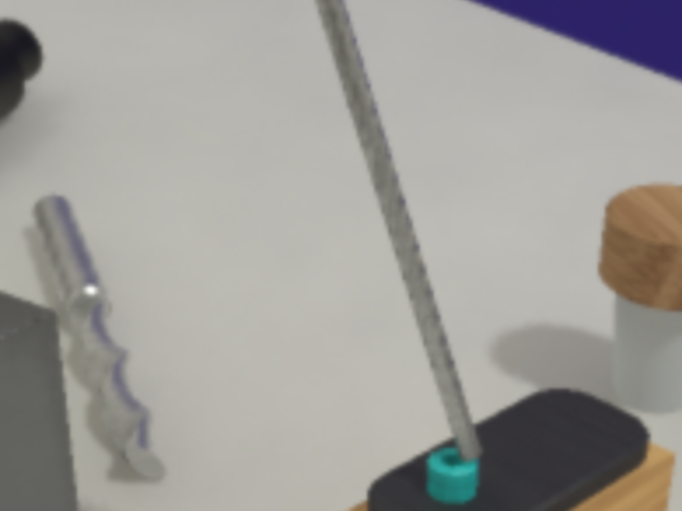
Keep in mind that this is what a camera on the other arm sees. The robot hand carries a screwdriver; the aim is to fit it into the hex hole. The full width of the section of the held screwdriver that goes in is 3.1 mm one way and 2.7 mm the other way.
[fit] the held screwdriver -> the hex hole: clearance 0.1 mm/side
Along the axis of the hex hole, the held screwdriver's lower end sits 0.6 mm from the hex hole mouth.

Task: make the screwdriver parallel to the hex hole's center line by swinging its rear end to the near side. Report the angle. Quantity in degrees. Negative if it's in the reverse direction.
-0.5

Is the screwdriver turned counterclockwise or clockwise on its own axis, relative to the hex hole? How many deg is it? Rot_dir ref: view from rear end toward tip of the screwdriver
Can't tell exactly from this view: somewhere between 74.0 degrees clockwise and 8.0 degrees clockwise. I'd look again from closer, or from another side.

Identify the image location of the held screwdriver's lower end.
[470, 455]

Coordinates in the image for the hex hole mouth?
[453, 459]

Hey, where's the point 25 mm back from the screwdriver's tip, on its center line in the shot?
[418, 286]

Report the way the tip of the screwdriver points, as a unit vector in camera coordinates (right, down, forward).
[0.24, 0.77, 0.59]

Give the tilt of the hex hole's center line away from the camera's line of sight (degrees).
58.5

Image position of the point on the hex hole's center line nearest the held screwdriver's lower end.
[453, 455]
